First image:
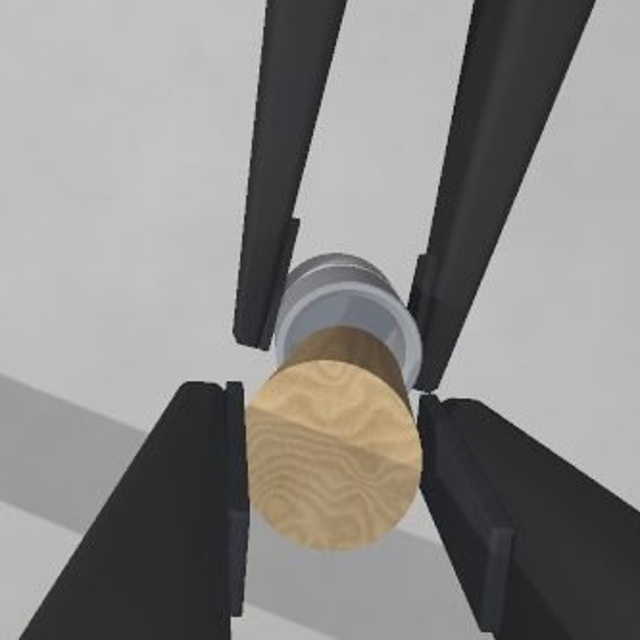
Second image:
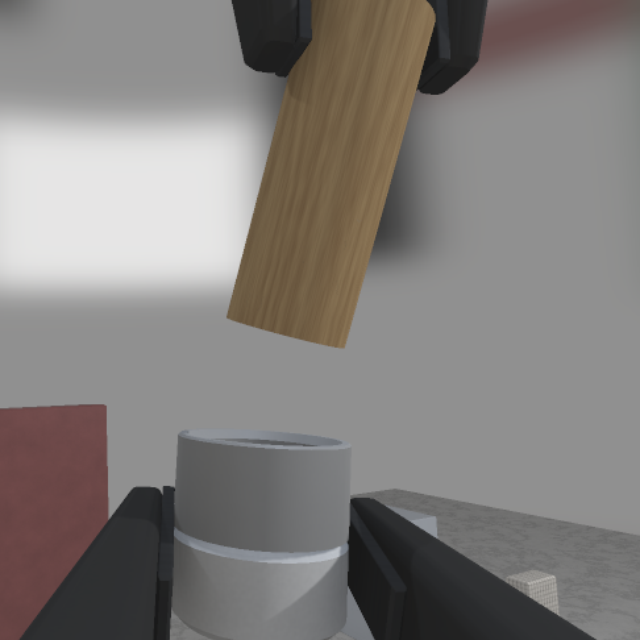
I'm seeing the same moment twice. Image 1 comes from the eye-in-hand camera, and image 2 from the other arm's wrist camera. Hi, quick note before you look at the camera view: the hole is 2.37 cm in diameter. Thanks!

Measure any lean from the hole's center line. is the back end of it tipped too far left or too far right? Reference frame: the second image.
right
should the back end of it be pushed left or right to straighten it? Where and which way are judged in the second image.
left
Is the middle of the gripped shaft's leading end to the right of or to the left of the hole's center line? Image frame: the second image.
Right
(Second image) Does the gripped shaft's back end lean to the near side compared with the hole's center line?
Yes
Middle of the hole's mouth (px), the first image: (349,353)
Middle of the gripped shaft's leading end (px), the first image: (343,385)
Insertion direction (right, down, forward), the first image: [0.04, -0.09, 1.00]
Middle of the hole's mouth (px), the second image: (263,436)
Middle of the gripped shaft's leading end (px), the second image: (284,332)
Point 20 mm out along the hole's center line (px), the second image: (268,323)
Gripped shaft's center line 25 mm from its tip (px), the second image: (321,194)
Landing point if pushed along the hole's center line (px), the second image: (280,437)
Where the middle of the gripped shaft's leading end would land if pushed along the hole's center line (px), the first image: (333,352)
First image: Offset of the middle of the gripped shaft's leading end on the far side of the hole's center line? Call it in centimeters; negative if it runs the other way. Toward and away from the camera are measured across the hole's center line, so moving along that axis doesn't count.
-0.12
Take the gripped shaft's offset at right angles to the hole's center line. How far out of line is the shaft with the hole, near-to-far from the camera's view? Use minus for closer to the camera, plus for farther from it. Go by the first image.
-1.2 mm
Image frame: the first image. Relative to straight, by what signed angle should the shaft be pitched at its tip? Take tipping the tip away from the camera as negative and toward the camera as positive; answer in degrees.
+14°
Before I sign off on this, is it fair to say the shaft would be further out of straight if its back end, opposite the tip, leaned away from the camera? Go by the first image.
No
